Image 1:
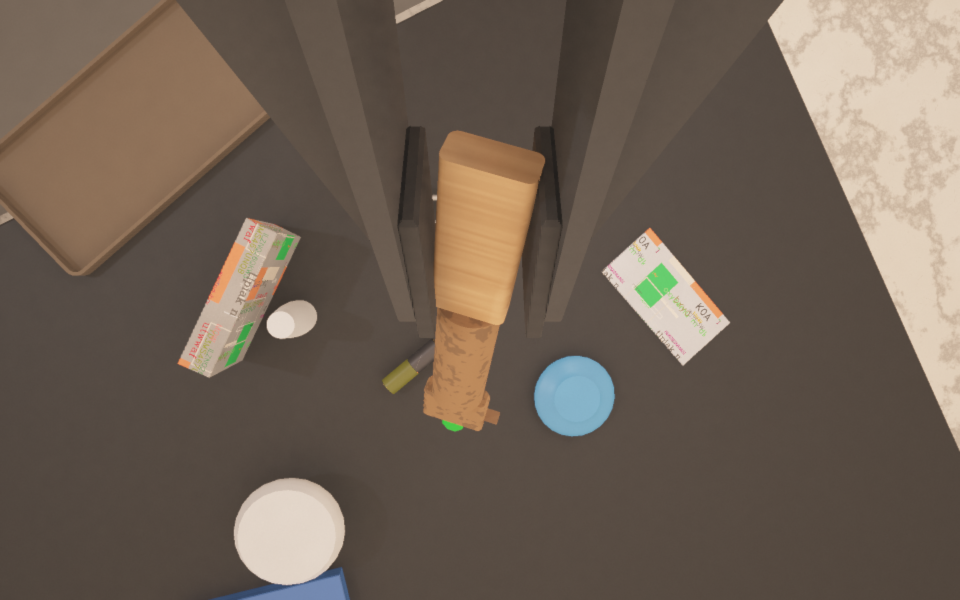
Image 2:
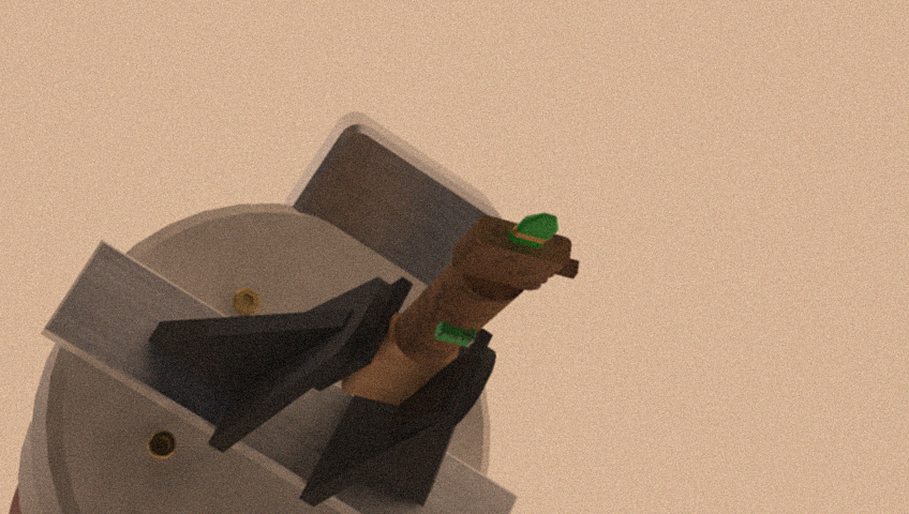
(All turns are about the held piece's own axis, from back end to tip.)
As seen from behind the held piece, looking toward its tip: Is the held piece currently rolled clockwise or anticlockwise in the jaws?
Clockwise
